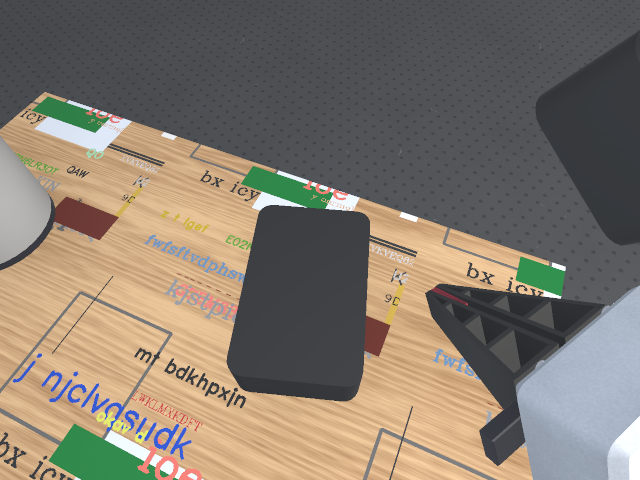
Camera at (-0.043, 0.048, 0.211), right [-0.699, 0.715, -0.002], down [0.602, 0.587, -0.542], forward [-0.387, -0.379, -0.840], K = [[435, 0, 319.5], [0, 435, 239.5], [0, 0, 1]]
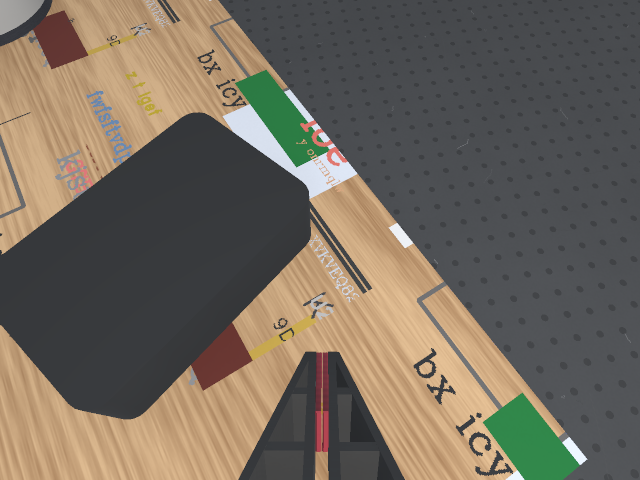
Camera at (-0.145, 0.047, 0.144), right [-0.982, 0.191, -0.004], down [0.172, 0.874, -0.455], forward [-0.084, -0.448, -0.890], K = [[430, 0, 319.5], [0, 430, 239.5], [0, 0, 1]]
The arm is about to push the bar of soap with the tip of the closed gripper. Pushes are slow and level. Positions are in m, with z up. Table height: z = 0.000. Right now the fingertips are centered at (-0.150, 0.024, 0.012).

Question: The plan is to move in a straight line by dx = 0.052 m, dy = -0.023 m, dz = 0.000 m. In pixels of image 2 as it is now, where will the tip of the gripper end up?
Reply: (143, 328)

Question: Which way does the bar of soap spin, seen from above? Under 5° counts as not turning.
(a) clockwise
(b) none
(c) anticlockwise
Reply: a
